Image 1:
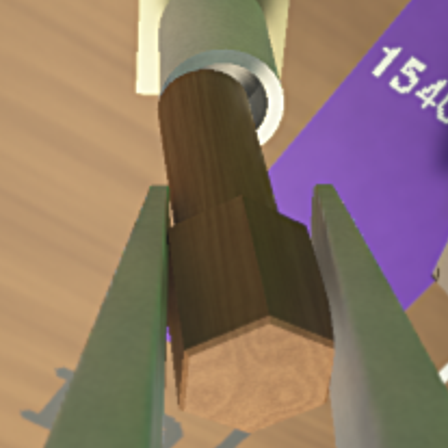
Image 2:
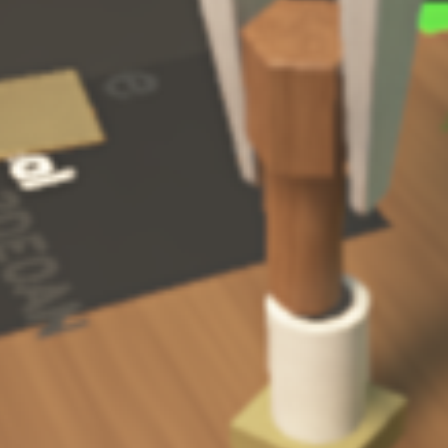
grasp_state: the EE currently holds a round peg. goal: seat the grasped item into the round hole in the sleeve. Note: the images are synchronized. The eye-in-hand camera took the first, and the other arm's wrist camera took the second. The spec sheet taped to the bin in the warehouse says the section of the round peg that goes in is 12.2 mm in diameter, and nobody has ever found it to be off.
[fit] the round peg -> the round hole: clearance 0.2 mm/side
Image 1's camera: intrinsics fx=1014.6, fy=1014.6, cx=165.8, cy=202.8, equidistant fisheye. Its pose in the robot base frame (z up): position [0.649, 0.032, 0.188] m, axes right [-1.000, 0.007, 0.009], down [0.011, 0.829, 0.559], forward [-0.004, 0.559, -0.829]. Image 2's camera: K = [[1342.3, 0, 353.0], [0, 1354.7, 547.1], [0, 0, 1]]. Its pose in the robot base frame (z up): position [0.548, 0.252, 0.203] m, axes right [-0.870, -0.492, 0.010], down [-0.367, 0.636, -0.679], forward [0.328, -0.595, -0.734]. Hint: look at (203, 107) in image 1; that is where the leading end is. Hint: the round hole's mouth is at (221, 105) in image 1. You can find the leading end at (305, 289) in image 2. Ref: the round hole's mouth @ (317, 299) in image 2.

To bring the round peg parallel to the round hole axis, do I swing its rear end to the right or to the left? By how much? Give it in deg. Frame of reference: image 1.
left, 3.9°
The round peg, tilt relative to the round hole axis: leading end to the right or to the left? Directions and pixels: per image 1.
left
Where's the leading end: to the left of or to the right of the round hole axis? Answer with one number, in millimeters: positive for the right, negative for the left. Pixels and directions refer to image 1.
-2
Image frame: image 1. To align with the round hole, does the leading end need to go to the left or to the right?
right
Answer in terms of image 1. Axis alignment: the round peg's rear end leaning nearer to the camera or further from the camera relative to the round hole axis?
further
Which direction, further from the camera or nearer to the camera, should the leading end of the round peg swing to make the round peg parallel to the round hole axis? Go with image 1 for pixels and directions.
further
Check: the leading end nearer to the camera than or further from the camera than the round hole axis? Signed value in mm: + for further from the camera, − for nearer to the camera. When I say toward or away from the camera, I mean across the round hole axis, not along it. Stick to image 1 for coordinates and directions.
0
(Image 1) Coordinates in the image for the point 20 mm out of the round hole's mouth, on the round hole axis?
(230, 186)
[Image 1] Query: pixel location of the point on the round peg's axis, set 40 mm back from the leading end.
(247, 325)
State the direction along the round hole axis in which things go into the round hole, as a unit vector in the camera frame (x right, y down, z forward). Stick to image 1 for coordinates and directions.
[-0.01, -0.56, 0.83]
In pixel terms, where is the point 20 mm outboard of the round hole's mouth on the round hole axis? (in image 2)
(316, 193)
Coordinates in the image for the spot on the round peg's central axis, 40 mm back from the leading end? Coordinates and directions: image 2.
(305, 79)
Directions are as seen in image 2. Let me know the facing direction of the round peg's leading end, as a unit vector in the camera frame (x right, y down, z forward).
[-0.03, 0.58, 0.81]
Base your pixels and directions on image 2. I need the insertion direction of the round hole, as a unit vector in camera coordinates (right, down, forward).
[-0.01, 0.68, 0.73]
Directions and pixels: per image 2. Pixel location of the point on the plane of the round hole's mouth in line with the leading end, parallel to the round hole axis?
(305, 293)
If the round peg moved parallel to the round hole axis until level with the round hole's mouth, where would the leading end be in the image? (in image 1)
(202, 104)
